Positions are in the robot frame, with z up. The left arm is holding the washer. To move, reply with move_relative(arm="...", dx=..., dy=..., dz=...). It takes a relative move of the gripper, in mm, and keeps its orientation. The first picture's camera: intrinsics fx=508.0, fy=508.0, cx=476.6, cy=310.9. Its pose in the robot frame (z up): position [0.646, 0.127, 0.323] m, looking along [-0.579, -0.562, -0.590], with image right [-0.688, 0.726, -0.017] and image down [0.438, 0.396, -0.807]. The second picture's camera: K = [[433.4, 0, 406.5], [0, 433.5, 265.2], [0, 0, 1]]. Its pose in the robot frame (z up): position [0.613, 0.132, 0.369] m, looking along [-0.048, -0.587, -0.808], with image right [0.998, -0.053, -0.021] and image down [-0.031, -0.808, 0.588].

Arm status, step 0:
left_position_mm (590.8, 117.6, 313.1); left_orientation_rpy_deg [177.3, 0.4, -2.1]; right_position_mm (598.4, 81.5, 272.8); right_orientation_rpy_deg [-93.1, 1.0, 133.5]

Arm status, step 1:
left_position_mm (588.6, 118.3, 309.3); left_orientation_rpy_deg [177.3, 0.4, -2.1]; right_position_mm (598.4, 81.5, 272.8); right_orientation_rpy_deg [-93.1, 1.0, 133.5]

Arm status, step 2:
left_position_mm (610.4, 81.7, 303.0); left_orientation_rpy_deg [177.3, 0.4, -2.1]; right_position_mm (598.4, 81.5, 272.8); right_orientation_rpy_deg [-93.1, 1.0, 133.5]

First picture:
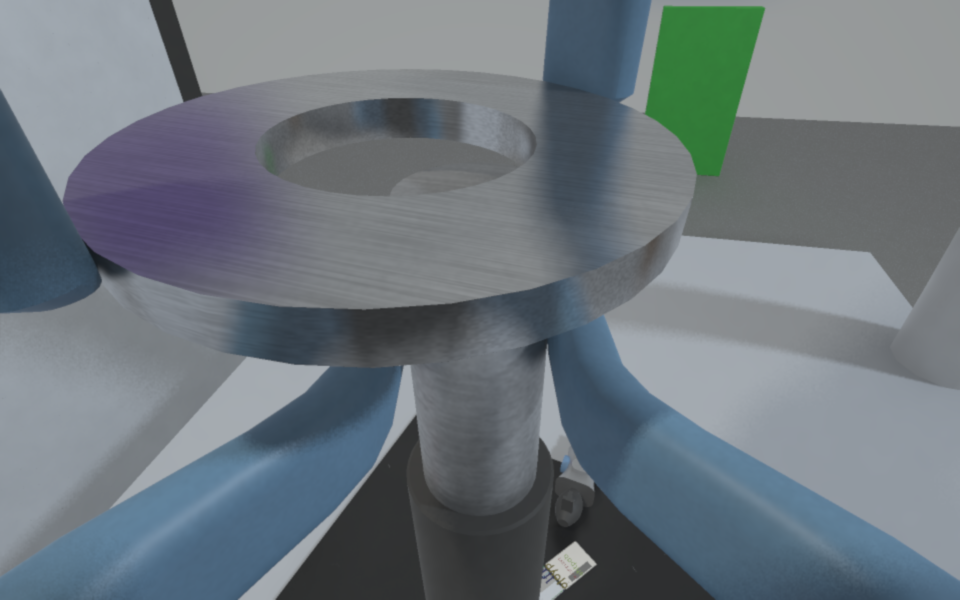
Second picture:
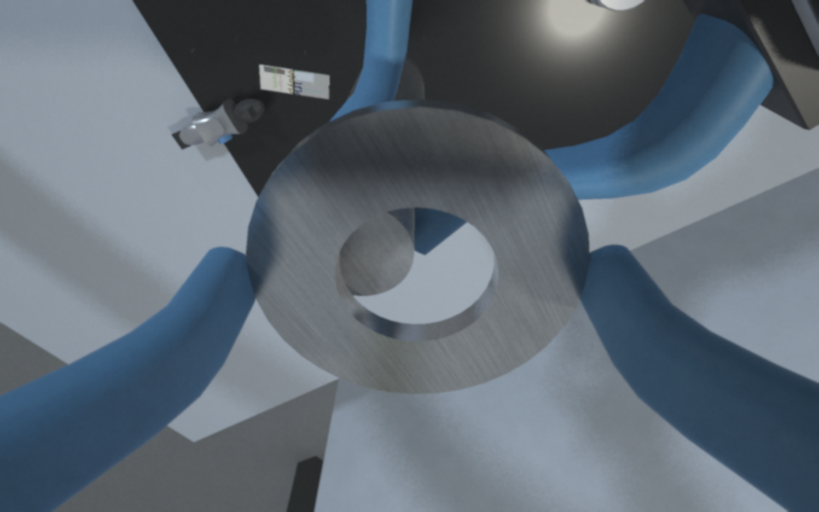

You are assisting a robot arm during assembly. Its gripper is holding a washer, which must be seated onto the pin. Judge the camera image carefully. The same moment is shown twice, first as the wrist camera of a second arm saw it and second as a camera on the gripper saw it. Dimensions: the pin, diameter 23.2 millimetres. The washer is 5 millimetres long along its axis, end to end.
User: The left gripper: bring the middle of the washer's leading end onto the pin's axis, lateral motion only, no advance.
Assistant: move_relative(arm="left", dx=-12.1, dy=-0.2, dz=0.0)
